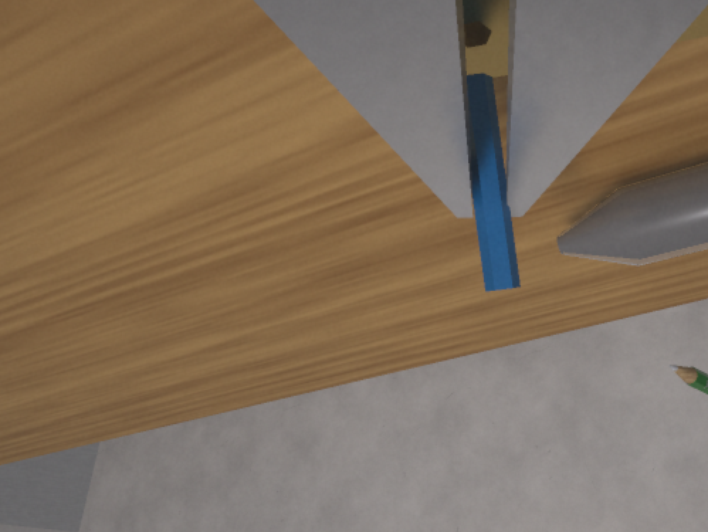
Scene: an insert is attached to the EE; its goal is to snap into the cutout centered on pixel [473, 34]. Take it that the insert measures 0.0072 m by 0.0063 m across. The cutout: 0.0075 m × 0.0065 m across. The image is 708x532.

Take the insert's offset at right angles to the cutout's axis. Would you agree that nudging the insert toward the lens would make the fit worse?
No
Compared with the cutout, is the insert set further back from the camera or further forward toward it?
Further back
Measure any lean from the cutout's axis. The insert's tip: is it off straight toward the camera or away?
Toward, by 20°.
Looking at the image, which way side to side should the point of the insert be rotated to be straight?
Right
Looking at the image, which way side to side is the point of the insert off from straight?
Left
